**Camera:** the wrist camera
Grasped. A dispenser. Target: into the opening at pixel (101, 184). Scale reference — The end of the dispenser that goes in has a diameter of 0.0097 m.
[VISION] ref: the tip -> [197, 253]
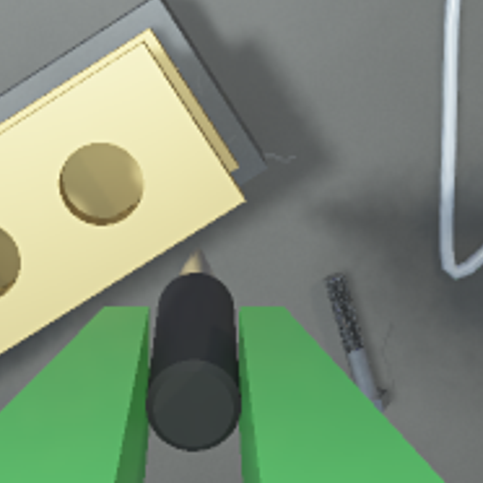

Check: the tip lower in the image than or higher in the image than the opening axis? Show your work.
Tip at [197, 253], opening at [101, 184]
Gap along the axis ≈ 2.1 mm
Pushed straight in, it lands at [197, 250]
Its miss has a component of 66.2 px down in the image
Scale that way ≈ 5.51 px/mm
Offset = 66.2 / 5.51 = 12.0 mm
Answer: Lower
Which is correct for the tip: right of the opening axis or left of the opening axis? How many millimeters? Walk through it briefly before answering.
Tip at [197, 253], opening at [101, 184]
Gap along the axis ≈ 2.1 mm
Pushed straight in, it lands at [197, 250]
Its miss has a component of 95.4 px right
Scale that way ≈ 5.64 px/mm
Offset = 95.4 / 5.64 = 16.9 mm
Answer: Right, 16.9 mm
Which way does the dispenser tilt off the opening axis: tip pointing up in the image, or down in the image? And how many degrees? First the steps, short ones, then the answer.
Tip at [197, 253]
50 mm back along its center line: [195, 344]
If it were straight, that would be at [198, 343]
The difference has a component of 1.0 px down in the image
At about 6.99 px/mm, that's 1.0 / 6.99 = 0.1 mm
Its tail end leans asin(0.1 / 50) = 0° that way
Answer: 0°
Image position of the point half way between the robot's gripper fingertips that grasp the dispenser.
[194, 362]
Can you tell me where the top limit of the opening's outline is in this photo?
[100, 142]
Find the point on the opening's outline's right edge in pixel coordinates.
[143, 184]
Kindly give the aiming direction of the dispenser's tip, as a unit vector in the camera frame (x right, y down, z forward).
[0.00, -0.16, 0.99]
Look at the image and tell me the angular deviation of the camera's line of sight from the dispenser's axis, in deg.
14°
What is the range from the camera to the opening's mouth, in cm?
22.4 cm
